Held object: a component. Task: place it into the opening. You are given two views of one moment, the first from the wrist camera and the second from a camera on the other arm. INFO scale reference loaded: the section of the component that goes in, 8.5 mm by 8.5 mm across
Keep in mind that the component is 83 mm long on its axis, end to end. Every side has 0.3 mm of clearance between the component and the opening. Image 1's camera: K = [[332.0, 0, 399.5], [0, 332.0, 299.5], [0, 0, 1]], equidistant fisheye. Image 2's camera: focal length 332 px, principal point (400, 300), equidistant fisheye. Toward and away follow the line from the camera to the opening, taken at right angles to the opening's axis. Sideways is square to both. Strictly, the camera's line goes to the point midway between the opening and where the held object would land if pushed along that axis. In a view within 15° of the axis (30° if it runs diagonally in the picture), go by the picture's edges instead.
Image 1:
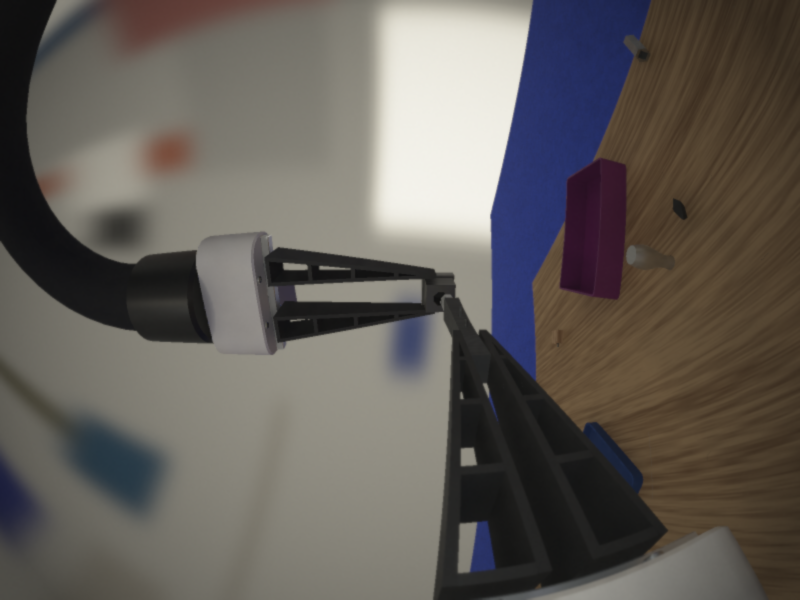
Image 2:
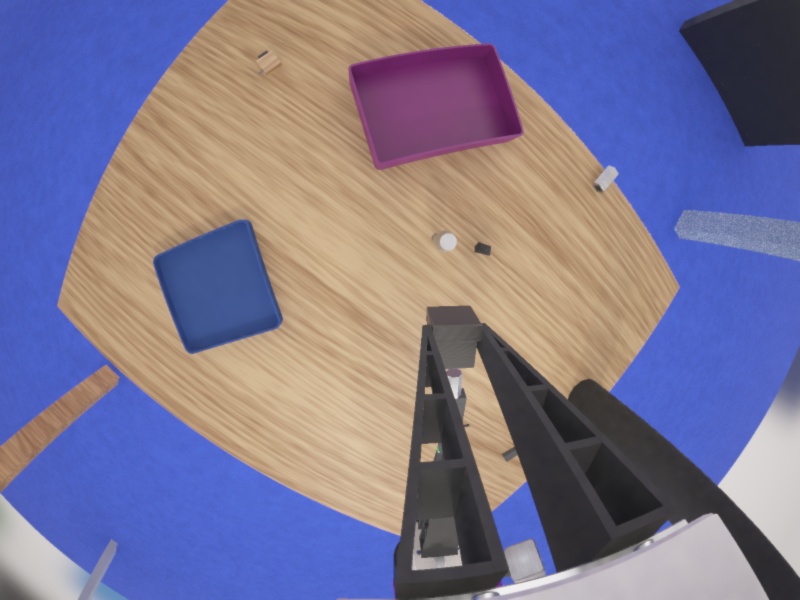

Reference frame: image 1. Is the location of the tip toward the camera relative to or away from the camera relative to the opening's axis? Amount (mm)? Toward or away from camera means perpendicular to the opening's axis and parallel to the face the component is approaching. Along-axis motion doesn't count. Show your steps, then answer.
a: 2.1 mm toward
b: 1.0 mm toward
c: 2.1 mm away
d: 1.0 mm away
Image 1: tip at (447, 300), opening at (440, 299)
Image 2: tip at (453, 372), opening at (450, 358)
Let g be the gap along the axis, d the offset away from image 1's camera, and s the offset to the right in image 1
s ≈ 3.7 mm
In image 1 it looks 2.2 mm out along the axis: 0.39 g + 0.92 d - 0.02 s = 2.2
In image 2 it looks 7.4 mm out along the axis: 0.85 g - 0.07 d - 0.52 s = 7.4
Solving: g = 10.8 mm, d = -2.1 mm
=> a

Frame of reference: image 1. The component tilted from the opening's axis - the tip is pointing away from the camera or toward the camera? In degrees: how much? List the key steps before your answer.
If it were straight, the component would be seen about 24° from end-on
It's seen about 22° from end-on
Its tail end leans 24 - 22 = 2° toward the camera, so its tip points away from the camera
=> 2° away

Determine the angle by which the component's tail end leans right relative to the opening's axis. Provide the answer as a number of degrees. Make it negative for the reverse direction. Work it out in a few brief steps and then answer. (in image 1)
Tip at (447, 300)
50 mm back along its center line: (463, 334)
If it were straight, that would be at (460, 337)
The difference has a component of 3.1 px right
At about 1.99 px/mm, that's 3.1 / 1.99 = 1.6 mm
Its tail end leans asin(1.6 / 50) = 2° that way, so its tip points left
=> 2

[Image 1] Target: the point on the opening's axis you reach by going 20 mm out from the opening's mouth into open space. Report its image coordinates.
(444, 311)

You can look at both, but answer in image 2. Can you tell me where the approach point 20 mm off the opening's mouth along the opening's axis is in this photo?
(447, 390)

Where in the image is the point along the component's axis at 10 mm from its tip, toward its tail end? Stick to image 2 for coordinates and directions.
(453, 387)

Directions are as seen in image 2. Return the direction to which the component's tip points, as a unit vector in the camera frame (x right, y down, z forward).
[-0.04, -0.92, -0.39]

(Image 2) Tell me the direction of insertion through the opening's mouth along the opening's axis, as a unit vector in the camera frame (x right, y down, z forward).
[0.00, -0.93, -0.37]

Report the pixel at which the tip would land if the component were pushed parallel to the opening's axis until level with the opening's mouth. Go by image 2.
(455, 355)

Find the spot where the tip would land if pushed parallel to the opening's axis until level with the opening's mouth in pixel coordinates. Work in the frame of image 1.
(444, 294)

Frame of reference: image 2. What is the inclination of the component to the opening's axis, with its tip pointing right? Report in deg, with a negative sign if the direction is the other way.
-2
